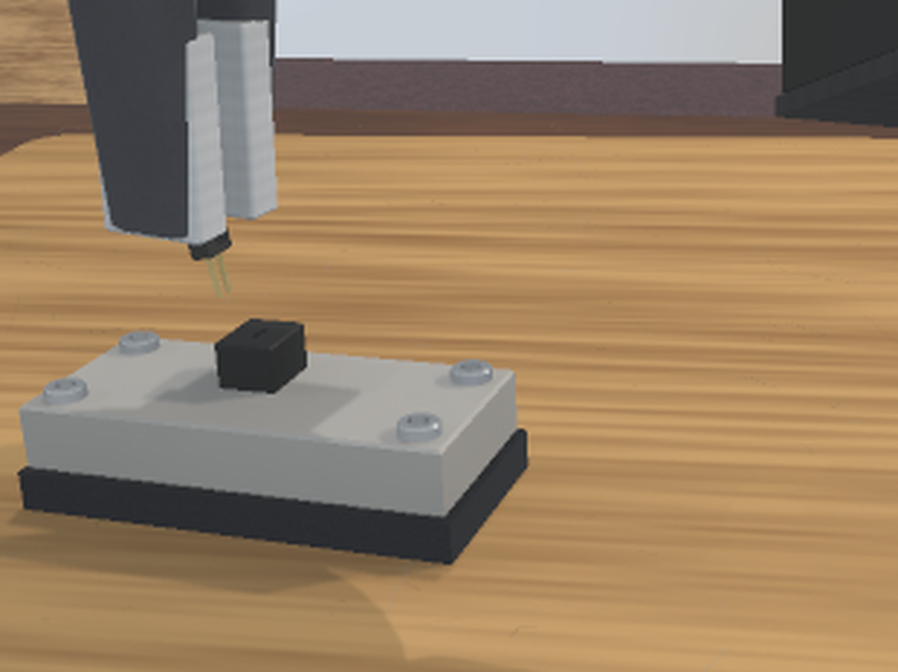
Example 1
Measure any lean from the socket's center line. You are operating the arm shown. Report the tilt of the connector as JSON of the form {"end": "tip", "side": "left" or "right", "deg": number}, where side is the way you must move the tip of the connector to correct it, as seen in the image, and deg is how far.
{"end": "tip", "side": "left", "deg": 9.5}

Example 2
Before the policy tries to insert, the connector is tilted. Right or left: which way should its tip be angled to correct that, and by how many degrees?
Left, 9.5 degrees

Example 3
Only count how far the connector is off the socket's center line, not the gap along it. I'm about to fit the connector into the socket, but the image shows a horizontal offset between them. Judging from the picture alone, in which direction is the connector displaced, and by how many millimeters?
Left, 4.8 mm.

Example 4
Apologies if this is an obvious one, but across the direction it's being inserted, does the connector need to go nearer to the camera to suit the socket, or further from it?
further

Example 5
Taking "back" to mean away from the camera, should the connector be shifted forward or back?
back

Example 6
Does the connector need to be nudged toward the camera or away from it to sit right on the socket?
Away from it
